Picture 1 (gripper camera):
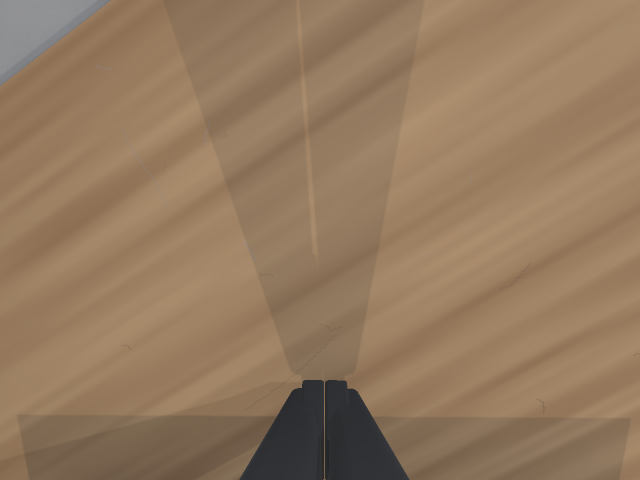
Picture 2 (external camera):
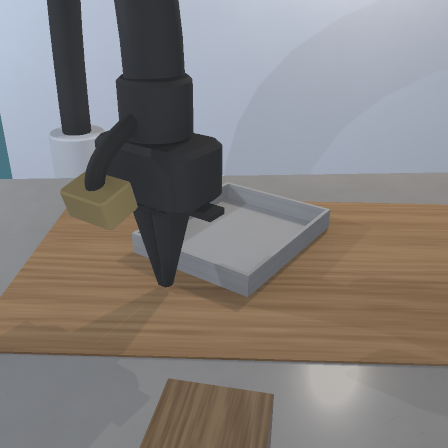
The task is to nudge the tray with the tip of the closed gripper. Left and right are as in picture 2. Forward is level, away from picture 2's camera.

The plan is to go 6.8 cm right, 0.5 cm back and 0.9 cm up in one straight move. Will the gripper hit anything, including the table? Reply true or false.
true
